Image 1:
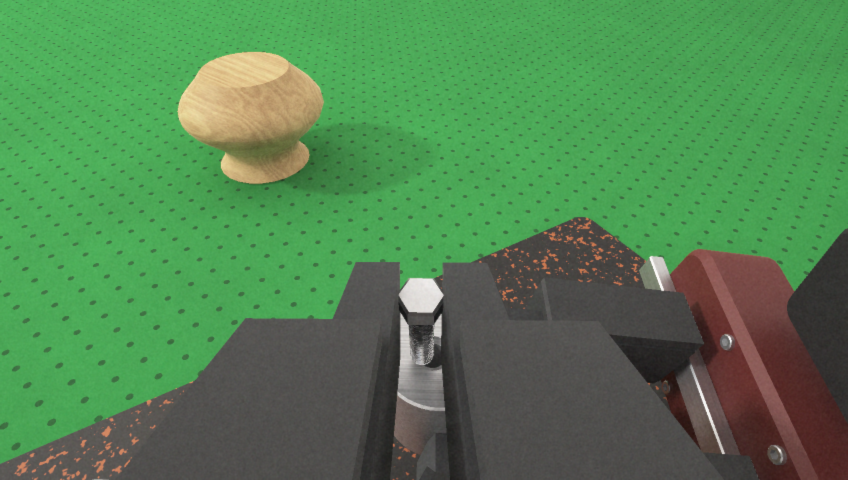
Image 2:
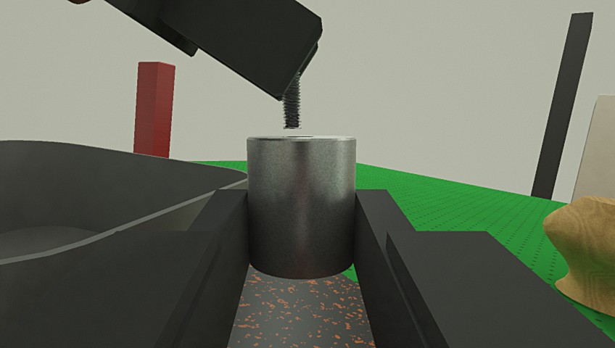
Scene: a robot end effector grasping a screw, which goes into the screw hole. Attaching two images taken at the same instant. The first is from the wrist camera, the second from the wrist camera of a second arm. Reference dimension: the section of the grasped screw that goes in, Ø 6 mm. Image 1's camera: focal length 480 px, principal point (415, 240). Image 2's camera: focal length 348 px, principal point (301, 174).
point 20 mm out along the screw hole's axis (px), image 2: (297, 67)
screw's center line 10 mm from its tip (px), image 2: (291, 95)
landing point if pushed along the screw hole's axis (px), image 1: (421, 358)
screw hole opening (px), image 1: (432, 352)
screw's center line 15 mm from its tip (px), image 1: (421, 326)
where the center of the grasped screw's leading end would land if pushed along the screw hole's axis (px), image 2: (292, 136)
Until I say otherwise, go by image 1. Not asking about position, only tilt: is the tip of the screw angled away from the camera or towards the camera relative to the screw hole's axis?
away
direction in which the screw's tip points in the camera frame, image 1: [0.02, 0.62, 0.78]
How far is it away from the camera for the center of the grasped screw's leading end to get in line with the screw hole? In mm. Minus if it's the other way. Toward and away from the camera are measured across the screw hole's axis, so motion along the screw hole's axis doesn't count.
2
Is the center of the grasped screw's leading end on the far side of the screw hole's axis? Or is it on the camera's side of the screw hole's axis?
camera's side
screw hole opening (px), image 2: (297, 136)
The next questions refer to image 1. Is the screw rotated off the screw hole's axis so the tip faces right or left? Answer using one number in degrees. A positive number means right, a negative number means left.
1
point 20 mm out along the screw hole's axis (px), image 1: (434, 311)
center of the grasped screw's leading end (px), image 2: (292, 128)
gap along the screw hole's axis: 2 mm
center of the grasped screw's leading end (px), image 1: (421, 354)
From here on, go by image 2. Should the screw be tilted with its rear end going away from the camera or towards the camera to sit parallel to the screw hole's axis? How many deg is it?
1° towards
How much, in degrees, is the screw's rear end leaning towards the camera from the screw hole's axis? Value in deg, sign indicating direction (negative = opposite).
-1
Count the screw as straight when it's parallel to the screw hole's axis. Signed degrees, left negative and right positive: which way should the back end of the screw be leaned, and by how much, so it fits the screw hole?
+2°
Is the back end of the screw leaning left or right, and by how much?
Left, 2°
